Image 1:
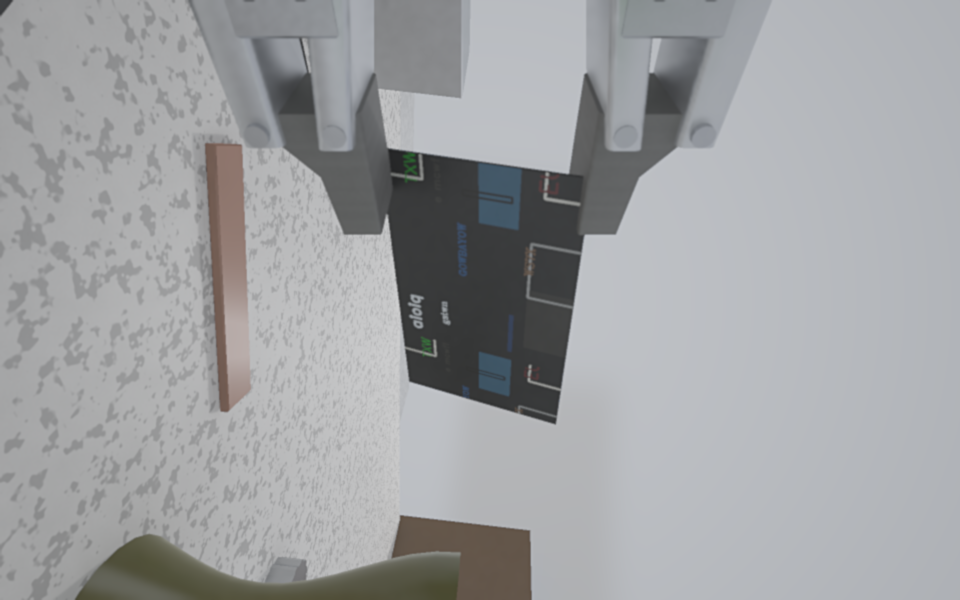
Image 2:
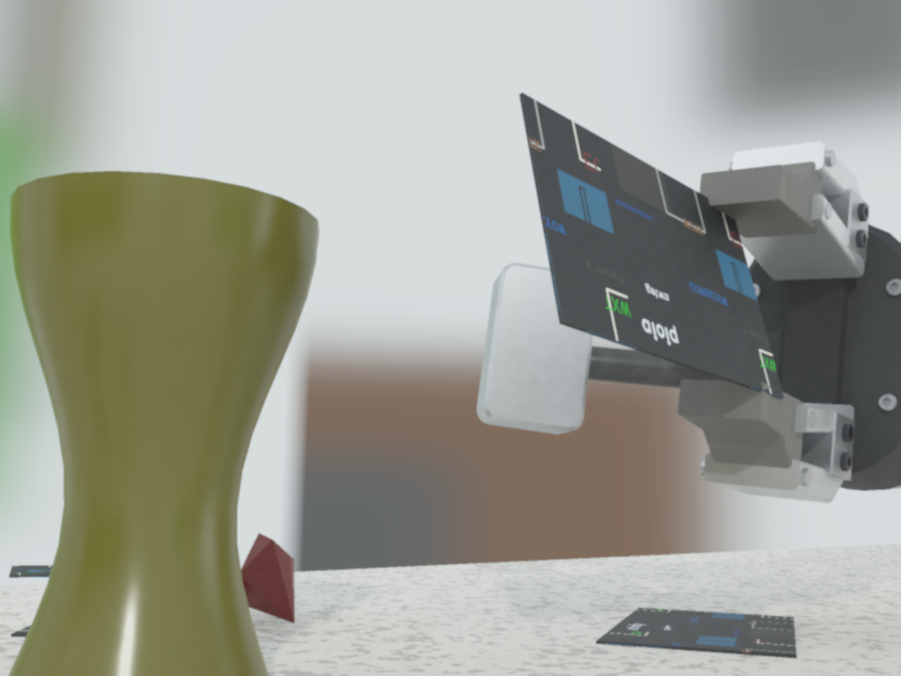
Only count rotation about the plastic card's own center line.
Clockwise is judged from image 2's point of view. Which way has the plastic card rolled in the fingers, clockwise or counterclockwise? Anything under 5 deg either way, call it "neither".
Counterclockwise

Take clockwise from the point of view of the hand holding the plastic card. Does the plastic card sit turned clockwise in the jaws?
Yes

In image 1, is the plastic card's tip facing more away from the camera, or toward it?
Away
